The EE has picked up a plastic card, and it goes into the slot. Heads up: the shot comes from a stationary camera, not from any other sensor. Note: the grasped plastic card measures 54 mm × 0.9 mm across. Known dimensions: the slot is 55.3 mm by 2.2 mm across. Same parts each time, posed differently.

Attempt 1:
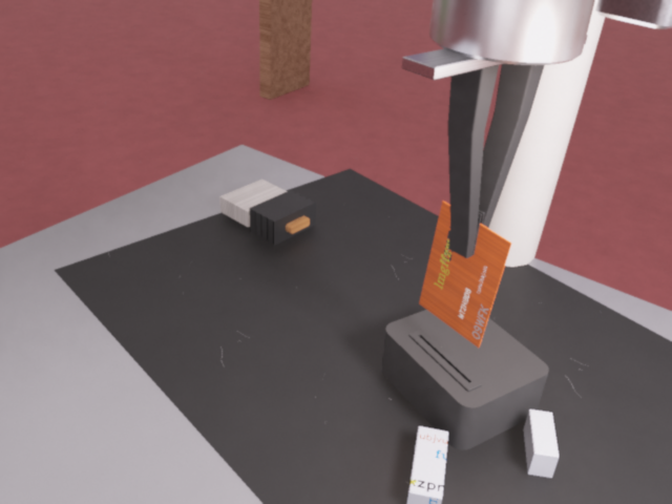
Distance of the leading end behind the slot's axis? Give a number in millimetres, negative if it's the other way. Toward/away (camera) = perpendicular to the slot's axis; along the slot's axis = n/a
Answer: 8
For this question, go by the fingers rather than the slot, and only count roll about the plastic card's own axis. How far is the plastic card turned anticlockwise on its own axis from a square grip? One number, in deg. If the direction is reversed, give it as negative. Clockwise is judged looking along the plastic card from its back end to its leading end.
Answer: 0.5
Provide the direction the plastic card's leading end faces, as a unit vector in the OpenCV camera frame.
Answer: [-0.10, 0.80, 0.59]

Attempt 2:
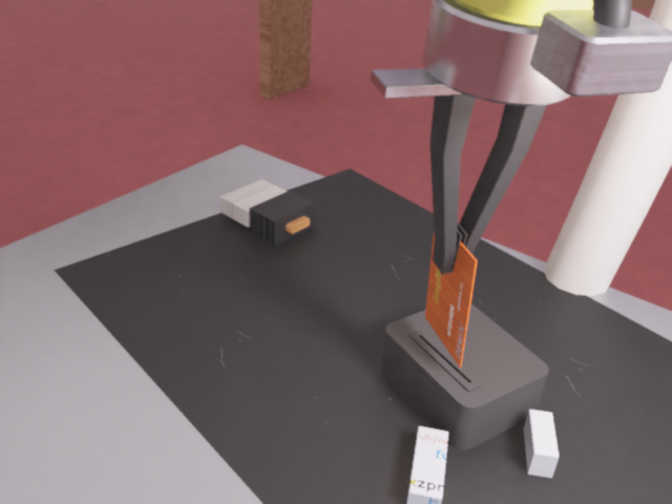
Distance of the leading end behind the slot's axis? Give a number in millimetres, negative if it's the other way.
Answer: 2
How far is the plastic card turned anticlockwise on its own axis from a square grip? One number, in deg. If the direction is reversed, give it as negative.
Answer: 0.0
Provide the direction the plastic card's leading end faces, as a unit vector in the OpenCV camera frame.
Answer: [0.00, 0.82, 0.57]

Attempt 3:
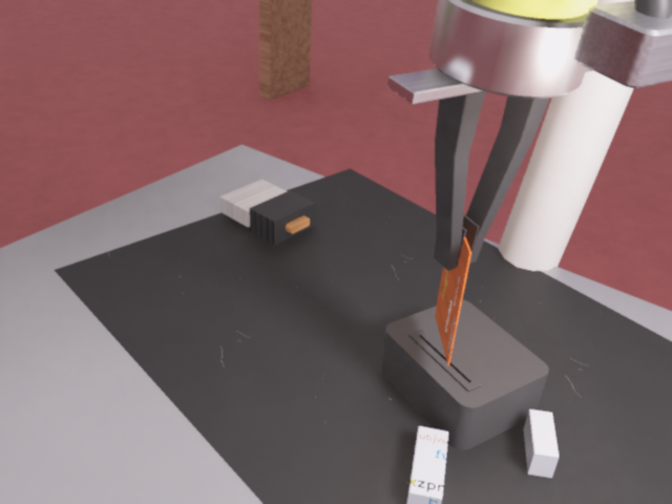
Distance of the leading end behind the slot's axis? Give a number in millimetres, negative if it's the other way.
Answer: 2
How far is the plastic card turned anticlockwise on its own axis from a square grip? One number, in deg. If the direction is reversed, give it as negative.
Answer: -30.0
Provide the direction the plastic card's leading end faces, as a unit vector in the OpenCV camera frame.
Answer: [-0.06, 0.85, 0.52]

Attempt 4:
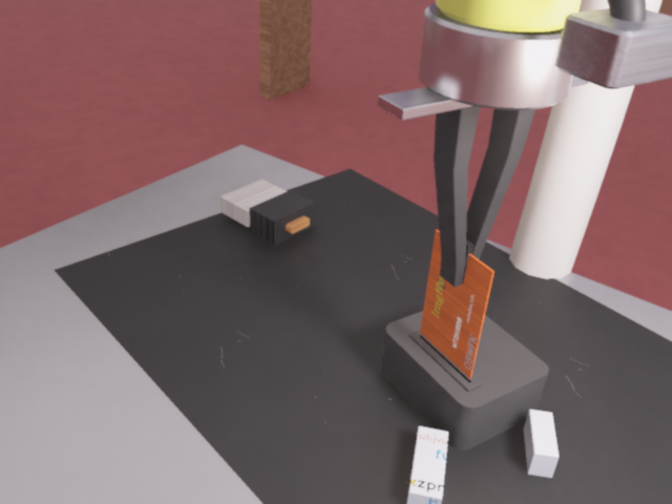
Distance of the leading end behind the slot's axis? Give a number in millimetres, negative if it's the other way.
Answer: 0
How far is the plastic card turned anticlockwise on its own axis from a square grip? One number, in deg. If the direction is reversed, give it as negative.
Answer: 0.0
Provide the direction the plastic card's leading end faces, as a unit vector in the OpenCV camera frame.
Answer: [-0.05, 0.84, 0.54]

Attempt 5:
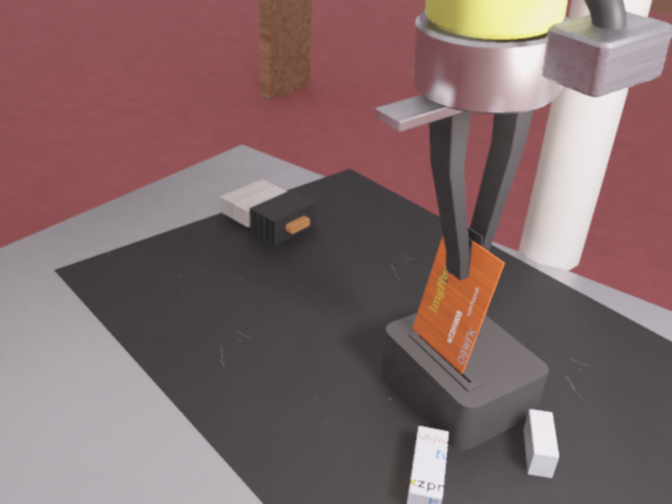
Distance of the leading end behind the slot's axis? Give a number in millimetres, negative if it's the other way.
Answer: 6
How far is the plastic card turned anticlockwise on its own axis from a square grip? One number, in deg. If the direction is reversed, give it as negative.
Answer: 0.0
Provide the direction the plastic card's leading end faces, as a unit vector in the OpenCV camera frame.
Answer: [-0.22, 0.87, 0.44]

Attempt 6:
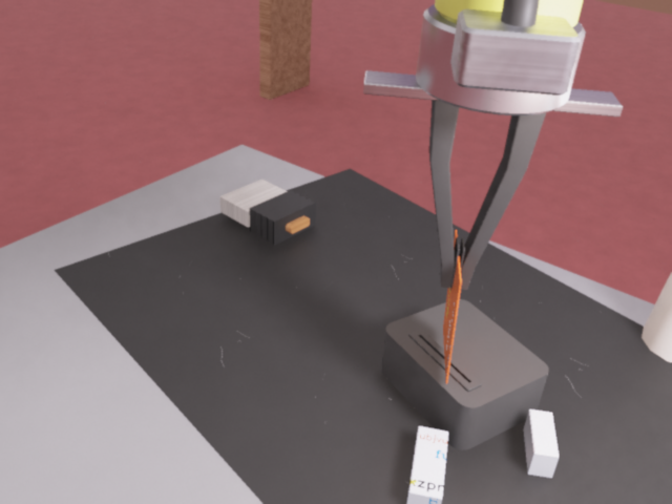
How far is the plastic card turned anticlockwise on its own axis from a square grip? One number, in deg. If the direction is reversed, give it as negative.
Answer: 0.1
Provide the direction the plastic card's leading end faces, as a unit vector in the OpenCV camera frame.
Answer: [0.00, 0.80, 0.59]
